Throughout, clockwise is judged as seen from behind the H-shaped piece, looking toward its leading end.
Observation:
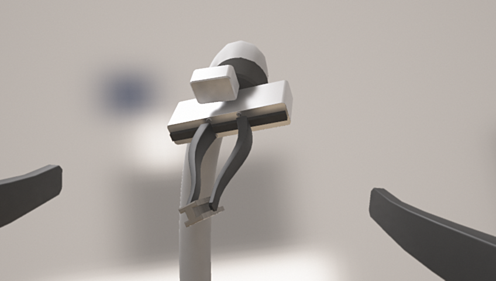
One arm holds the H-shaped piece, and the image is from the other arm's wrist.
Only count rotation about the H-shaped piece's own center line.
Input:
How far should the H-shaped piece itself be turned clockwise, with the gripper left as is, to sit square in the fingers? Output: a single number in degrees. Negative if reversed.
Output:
-17

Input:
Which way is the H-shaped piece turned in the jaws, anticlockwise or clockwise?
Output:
clockwise
